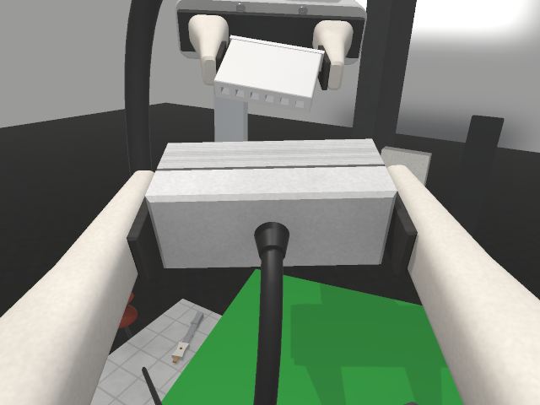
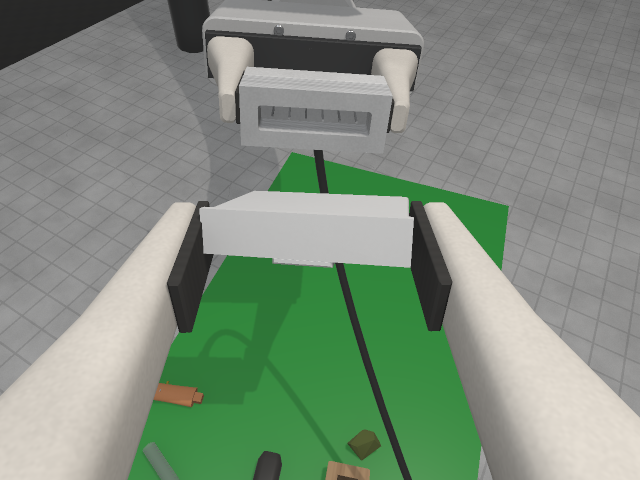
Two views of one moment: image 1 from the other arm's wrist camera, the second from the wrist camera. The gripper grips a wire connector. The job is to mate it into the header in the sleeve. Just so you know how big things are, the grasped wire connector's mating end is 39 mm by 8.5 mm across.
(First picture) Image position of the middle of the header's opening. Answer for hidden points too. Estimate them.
x=270, y=176

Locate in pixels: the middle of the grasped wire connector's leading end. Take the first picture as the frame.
x=261, y=97

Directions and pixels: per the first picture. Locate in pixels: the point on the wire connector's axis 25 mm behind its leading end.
x=275, y=57

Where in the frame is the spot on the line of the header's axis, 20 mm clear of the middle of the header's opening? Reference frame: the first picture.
x=269, y=141

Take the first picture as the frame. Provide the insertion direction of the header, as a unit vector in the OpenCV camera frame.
[0.01, 0.60, -0.80]

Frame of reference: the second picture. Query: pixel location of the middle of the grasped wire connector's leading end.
x=327, y=210

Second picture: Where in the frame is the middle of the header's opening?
x=314, y=121

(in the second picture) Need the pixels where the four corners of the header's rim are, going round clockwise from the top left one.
x=257, y=105, x=372, y=112, x=368, y=137, x=257, y=130

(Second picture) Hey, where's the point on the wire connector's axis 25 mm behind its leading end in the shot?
x=305, y=233

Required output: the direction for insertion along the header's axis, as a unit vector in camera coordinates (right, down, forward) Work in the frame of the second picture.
[-0.02, -0.59, 0.81]

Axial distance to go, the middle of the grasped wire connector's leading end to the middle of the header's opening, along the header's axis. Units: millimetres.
57.7 mm

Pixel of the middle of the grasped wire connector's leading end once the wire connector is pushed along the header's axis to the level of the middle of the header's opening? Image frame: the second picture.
x=322, y=122

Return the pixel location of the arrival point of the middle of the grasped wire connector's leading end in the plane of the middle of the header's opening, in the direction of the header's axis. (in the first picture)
x=260, y=177

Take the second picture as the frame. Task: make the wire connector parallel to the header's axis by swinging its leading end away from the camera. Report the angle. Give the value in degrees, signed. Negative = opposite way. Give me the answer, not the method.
-23

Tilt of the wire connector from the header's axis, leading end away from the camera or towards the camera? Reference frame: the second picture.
Away

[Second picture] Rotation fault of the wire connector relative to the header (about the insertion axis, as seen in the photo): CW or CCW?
CCW

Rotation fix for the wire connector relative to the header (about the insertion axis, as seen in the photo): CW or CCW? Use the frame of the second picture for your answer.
CW

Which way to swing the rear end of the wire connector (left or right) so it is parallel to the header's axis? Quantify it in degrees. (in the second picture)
Right, 11°

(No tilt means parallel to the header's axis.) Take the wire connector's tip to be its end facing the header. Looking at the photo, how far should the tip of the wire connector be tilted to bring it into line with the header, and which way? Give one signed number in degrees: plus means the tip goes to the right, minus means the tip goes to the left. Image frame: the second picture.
-11°

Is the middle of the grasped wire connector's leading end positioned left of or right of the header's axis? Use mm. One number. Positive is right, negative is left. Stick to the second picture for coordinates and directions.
2.8

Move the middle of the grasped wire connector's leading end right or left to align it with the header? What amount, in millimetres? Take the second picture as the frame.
Left, 2.8 mm
